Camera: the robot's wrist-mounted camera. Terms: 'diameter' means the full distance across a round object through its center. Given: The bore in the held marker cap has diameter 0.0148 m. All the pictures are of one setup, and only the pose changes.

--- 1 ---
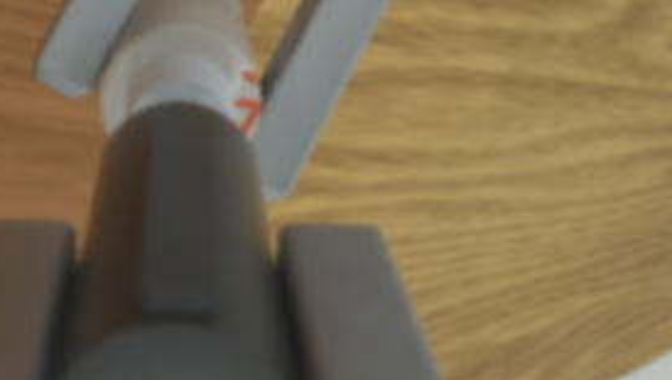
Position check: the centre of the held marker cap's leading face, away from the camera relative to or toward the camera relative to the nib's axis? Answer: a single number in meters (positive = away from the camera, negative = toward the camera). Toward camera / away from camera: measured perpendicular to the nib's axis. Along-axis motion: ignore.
-0.0001

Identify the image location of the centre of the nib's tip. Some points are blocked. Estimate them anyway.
(179, 151)

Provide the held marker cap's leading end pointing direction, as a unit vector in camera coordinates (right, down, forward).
[0.07, -0.24, 0.97]

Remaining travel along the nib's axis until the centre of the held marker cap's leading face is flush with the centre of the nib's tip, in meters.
0.0099 m

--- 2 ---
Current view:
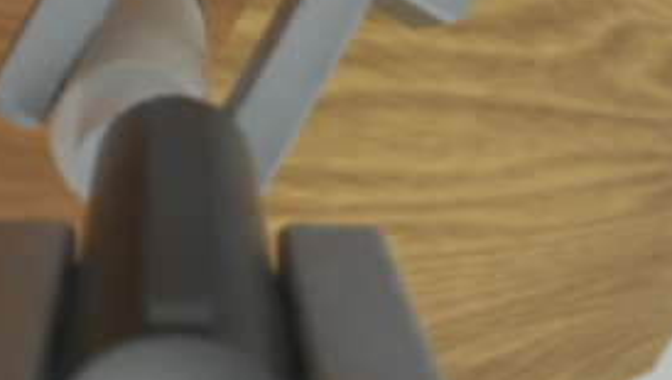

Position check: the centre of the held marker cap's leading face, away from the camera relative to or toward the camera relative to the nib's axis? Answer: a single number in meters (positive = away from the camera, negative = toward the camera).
-0.0046

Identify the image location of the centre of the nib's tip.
(125, 192)

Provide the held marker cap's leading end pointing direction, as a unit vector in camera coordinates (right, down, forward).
[0.06, -0.27, 0.96]

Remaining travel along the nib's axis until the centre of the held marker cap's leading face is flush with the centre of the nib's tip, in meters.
0.0051 m

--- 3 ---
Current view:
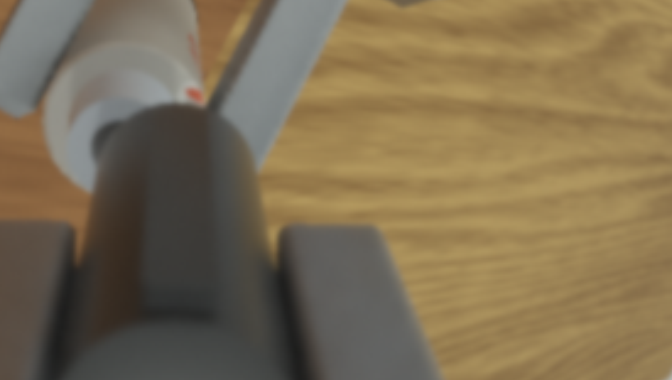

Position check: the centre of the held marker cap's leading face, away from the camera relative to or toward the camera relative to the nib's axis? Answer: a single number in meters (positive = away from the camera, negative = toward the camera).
-0.0010

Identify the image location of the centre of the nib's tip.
(117, 169)

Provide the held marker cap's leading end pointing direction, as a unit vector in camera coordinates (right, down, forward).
[0.07, -0.24, 0.97]

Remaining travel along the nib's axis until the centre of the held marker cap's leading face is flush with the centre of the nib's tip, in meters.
0.0055 m
